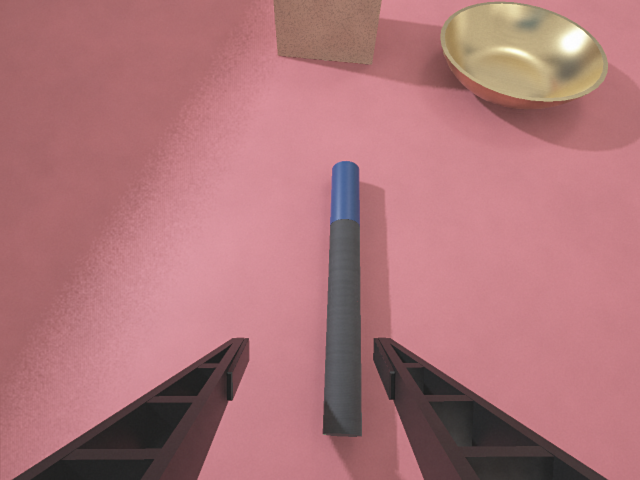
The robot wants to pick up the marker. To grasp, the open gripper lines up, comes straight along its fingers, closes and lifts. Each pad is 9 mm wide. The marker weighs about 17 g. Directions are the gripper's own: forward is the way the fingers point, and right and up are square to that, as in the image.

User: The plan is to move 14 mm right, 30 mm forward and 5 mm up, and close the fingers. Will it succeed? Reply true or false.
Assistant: true

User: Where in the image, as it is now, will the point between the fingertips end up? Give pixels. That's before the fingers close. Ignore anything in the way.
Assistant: [342, 313]

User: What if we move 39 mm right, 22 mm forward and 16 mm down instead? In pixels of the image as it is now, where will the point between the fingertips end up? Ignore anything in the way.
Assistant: [398, 366]

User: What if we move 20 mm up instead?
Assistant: [311, 297]
